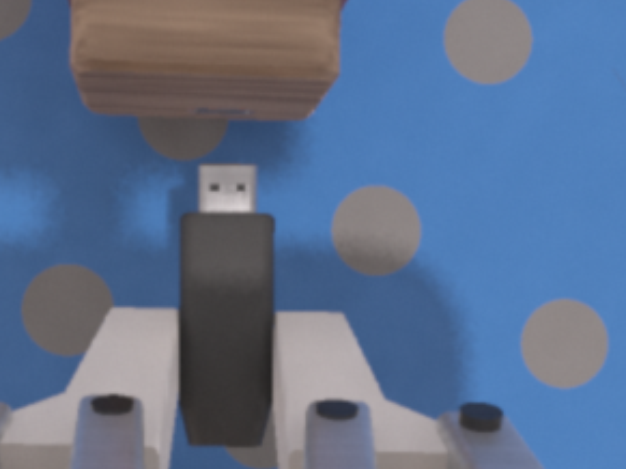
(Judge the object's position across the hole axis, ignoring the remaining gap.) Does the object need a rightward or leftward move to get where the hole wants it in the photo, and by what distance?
Leftward, 1 mm
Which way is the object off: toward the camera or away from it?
Toward the camera, 13 mm.
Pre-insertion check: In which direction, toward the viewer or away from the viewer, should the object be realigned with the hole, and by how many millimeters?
Away from the viewer, 13 mm
